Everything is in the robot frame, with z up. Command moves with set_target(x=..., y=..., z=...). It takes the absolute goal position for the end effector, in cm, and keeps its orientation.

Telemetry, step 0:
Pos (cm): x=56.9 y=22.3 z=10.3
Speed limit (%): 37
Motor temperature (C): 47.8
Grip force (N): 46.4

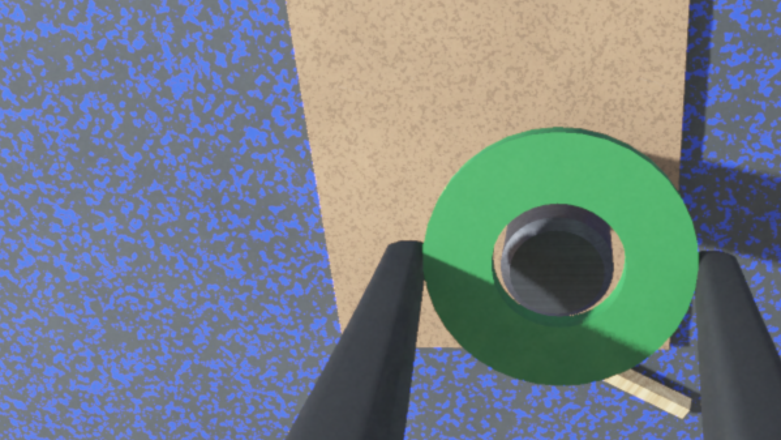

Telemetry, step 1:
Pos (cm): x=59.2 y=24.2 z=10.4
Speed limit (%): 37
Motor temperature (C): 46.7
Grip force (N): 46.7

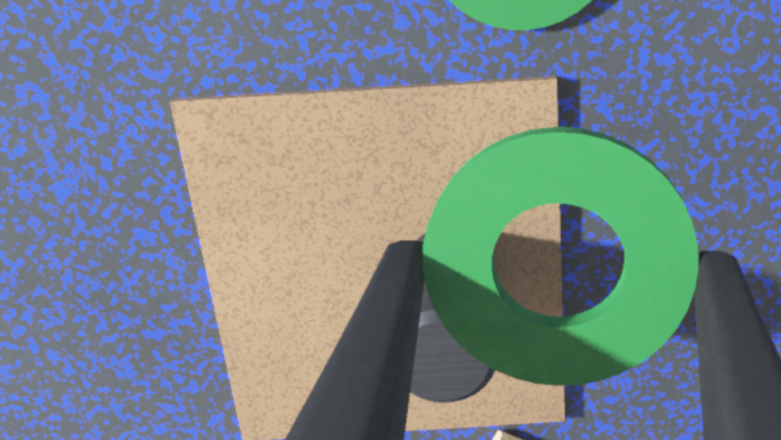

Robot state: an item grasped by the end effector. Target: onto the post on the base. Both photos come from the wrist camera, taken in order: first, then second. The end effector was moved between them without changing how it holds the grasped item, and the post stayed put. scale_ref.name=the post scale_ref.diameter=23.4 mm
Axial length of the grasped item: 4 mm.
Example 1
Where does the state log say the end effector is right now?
x=59.2 y=24.2 z=10.4
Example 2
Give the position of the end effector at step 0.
x=56.9 y=22.3 z=10.3
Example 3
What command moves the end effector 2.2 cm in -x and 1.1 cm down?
set_target(x=57.0, y=24.2, z=9.3)
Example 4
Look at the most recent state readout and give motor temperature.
46.7 C
